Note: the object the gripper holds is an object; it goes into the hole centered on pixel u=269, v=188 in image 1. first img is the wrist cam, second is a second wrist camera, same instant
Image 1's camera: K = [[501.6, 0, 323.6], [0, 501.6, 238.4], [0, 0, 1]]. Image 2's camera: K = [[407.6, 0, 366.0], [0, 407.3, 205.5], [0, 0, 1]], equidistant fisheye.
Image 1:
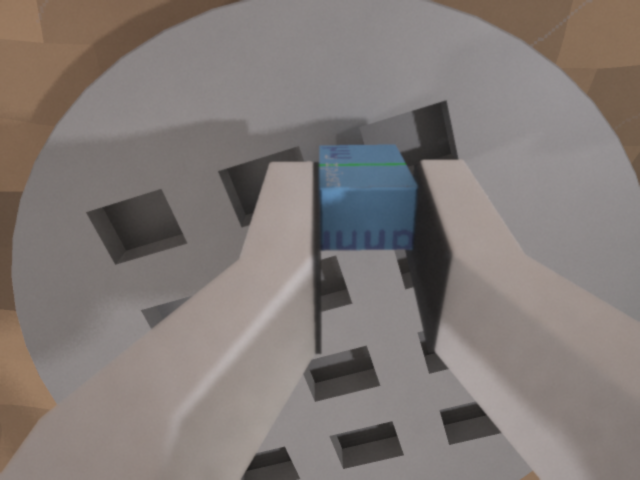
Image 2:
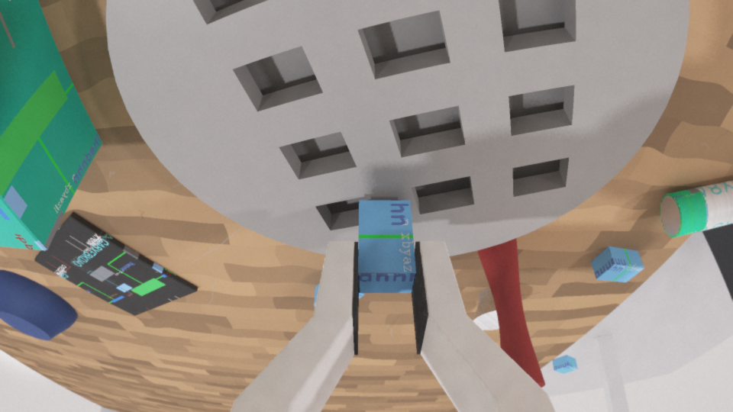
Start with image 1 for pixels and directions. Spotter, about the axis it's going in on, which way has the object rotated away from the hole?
Clockwise
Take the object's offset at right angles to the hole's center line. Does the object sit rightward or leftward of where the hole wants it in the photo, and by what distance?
Rightward, 19.2 mm
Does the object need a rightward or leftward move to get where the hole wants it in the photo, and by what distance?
Leftward, 19.2 mm
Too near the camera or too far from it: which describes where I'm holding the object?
Too near the camera.
